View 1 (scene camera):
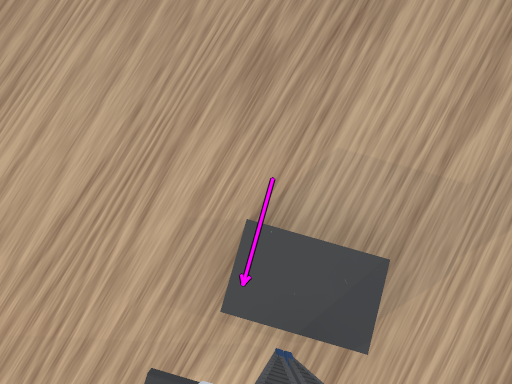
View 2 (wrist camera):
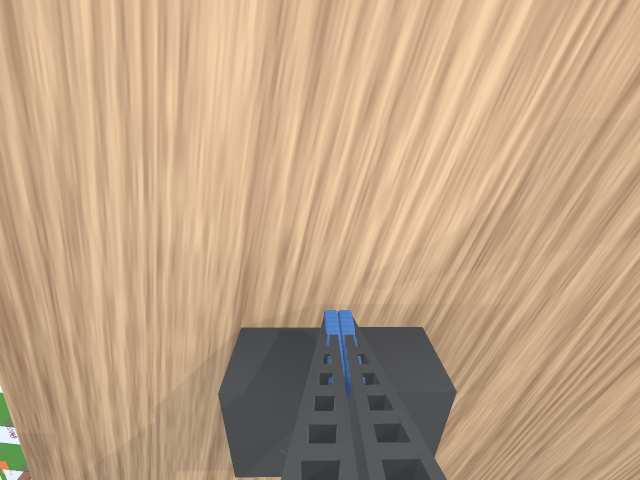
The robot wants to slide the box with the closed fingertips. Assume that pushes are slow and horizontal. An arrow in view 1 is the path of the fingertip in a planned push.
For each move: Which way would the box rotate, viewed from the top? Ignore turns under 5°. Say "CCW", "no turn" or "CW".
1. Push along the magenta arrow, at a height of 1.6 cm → CCW
